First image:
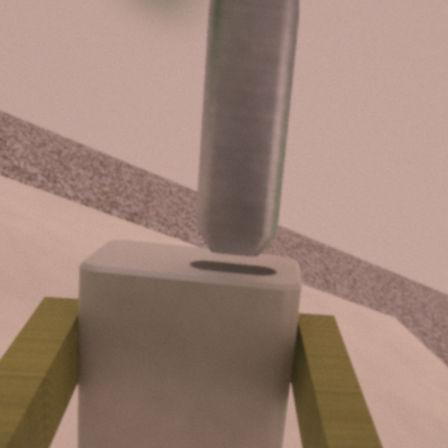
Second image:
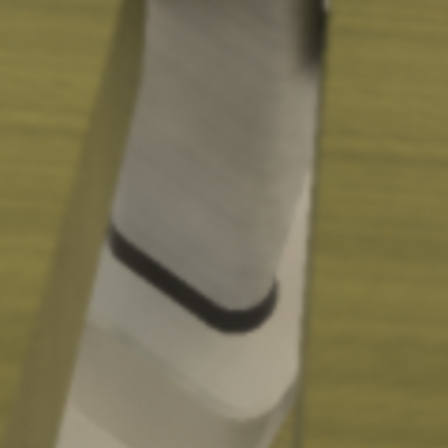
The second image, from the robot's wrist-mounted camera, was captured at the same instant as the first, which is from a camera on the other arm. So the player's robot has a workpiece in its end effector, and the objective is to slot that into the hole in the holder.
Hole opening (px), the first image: [233, 267]
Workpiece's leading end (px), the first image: [234, 252]
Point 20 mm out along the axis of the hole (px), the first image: [243, 149]
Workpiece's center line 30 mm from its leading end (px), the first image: [249, 65]
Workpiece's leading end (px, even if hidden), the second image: [190, 256]
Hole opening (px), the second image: [192, 260]
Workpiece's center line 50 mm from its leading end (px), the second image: [233, 8]
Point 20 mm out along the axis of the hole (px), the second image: [207, 182]
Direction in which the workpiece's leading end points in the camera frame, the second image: [-0.19, 0.46, 0.87]
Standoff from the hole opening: 3 mm
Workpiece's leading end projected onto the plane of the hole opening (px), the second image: [188, 266]
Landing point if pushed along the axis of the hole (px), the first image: [233, 268]

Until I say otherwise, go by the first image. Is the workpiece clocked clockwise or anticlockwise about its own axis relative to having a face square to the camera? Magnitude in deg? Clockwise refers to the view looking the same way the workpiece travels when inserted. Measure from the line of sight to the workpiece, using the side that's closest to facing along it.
Clockwise, 3 deg

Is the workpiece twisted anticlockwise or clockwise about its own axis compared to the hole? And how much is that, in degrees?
0 deg

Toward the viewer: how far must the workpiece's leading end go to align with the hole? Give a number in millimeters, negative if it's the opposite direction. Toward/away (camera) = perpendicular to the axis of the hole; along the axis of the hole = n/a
-1

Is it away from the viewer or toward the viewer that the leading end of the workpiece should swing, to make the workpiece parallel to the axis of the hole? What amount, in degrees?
0 deg

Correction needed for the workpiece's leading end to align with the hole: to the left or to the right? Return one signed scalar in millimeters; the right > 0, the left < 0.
0

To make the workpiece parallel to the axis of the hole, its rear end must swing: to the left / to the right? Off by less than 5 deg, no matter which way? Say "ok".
ok

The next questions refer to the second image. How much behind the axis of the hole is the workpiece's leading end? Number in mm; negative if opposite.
0
